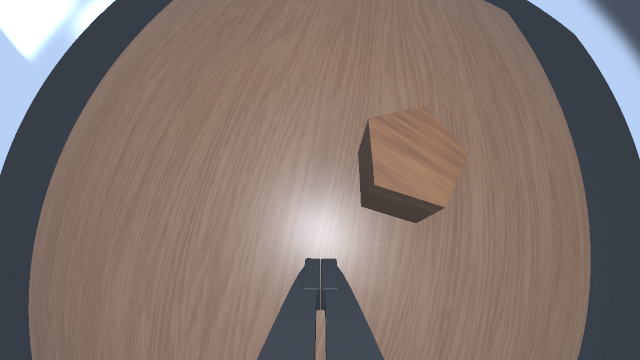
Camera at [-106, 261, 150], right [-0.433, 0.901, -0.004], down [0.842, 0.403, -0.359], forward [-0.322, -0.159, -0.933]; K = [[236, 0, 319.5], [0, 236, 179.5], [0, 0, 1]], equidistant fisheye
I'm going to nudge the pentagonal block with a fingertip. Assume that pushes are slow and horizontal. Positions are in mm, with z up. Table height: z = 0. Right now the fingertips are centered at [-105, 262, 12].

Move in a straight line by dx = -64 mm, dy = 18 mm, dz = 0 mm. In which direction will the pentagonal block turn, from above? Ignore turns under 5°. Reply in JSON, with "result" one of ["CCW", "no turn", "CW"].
{"result": "no turn"}

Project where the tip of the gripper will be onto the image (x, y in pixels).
[389, 187]

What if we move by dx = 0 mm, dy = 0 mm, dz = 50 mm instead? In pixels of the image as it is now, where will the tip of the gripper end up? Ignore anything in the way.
[320, 270]

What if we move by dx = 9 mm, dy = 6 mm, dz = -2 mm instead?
[323, 288]

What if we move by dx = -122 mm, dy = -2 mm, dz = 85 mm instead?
[423, 12]
